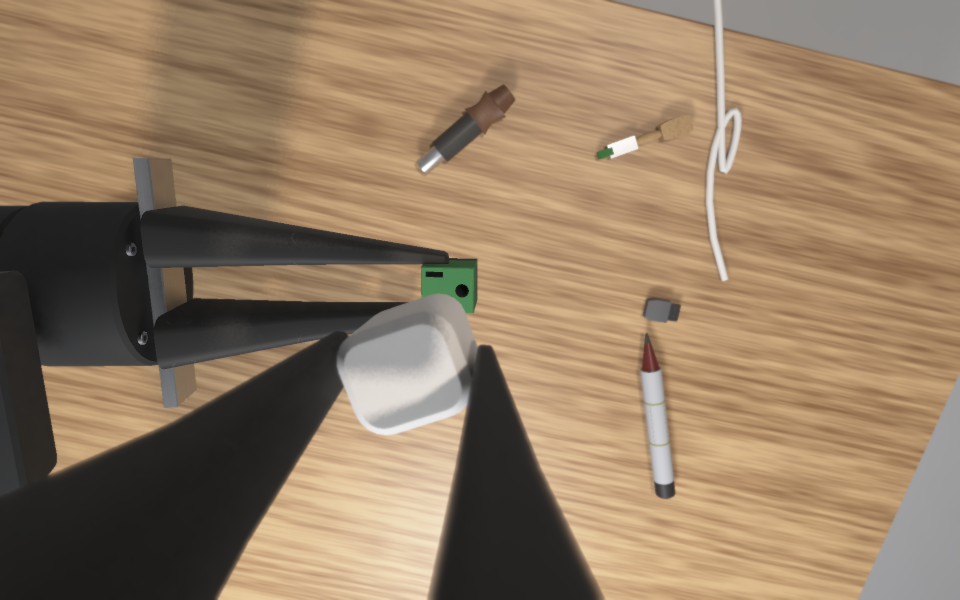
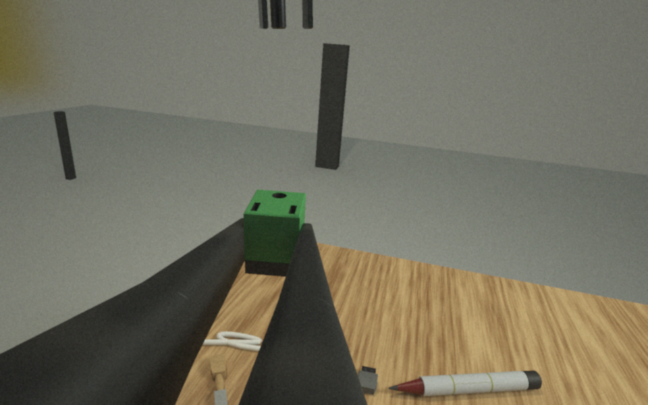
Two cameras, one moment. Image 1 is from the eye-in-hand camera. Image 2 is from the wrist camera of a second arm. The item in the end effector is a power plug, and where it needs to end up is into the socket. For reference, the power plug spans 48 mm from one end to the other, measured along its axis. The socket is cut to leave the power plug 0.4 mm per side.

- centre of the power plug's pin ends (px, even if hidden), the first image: [432, 331]
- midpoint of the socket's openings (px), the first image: [447, 290]
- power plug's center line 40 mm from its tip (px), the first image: [409, 367]
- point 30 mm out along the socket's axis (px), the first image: [437, 308]
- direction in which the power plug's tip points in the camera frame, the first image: [0.06, -0.17, 0.98]
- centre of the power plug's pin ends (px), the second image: [282, 28]
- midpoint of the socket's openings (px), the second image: [276, 202]
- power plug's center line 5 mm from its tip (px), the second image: [281, 10]
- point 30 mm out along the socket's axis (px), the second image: [277, 116]
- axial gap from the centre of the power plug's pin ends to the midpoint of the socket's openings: 55.6 mm
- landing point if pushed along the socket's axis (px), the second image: [280, 200]
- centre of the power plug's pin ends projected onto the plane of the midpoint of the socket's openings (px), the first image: [451, 292]
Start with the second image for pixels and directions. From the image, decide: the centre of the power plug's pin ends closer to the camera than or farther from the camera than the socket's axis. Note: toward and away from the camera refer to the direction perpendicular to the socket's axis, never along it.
farther
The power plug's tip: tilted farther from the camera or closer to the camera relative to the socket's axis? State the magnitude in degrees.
closer, 1 degree
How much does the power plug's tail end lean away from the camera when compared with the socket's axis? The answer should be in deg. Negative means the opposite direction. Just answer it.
1
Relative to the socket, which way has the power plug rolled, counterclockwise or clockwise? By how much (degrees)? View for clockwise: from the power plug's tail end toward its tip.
counterclockwise, 20 degrees
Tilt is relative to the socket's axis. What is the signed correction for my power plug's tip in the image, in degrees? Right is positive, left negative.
-3°
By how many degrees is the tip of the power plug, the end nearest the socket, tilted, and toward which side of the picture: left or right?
3° to the right
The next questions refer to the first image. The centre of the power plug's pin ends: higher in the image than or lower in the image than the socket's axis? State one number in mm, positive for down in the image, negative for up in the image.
1.0
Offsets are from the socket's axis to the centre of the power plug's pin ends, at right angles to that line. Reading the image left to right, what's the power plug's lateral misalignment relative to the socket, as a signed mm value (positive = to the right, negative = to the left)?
+1.7 mm
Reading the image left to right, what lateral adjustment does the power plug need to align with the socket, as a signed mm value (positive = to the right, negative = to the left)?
-1.7 mm
